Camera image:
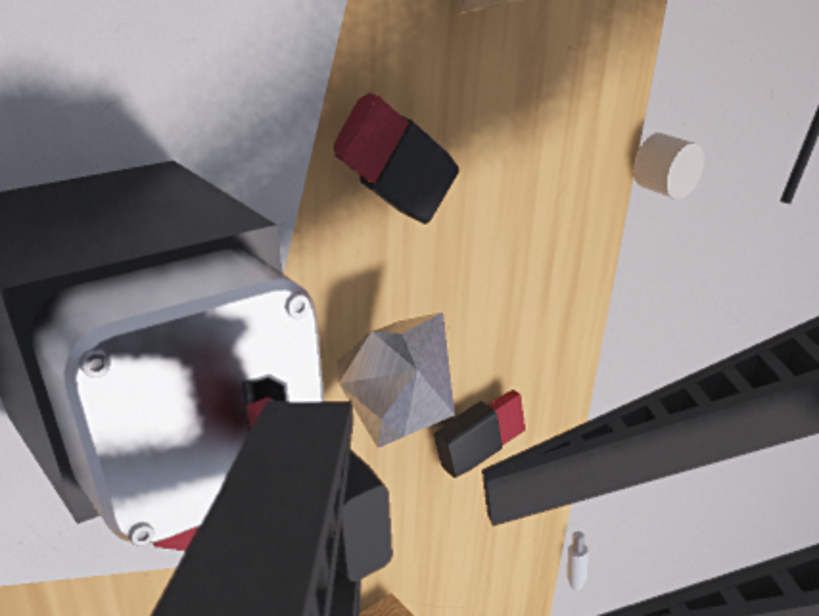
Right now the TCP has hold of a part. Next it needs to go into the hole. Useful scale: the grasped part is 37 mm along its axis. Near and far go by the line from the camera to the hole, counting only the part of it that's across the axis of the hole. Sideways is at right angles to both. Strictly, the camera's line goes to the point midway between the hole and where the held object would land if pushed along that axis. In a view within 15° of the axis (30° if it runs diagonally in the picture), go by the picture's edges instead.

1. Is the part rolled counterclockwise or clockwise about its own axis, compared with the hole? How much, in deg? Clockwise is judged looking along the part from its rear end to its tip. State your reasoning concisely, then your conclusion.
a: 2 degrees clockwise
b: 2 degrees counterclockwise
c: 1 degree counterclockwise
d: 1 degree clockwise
Across its tip, its midline runs from (253, 444) to (286, 430)
Matched to the hole, that would run from (253, 443) to (286, 431)
So it's rolled about 2° counterclockwise
Answer: b

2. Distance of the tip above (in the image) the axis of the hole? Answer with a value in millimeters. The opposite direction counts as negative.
-2.7

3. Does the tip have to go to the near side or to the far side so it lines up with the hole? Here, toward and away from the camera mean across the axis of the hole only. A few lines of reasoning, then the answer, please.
Tip at (270, 437), hole at (269, 419)
Gap along the axis ≈ 6.2 mm
Pushed straight in, it lands at (255, 423)
Its miss has a component of 6.9 px to the near side
Scale that way ≈ 3.82 px/mm
Offset = 6.9 / 3.82 = 1.8 mm
Answer: far side

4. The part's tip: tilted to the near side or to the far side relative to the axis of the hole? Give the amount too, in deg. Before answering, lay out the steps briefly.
If it were straight, the part would be seen about 40° from end-on
It's seen about 41° from end-on
Its rear end leans 41 - 40 = 1° to the far side, so its tip points to the near side
Answer: 1 degree to the near side

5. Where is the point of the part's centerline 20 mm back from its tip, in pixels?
(320, 487)

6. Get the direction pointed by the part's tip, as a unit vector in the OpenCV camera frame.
[-0.60, -0.53, 0.60]

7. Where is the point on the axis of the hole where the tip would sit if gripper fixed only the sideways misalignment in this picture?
(284, 432)
